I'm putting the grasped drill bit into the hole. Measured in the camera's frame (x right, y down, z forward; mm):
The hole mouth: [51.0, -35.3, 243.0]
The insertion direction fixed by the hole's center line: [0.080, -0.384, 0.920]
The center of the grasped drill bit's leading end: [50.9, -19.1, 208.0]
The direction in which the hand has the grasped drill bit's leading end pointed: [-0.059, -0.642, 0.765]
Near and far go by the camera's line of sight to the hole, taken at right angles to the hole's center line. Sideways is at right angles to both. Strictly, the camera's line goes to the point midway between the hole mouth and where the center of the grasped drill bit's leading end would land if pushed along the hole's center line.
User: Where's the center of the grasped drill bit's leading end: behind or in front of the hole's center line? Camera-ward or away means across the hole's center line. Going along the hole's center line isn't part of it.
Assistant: Behind

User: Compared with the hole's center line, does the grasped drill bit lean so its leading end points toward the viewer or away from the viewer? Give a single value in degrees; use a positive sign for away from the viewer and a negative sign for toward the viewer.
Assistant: -19

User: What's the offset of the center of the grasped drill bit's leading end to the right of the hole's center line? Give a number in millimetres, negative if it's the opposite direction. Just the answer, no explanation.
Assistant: 1.9
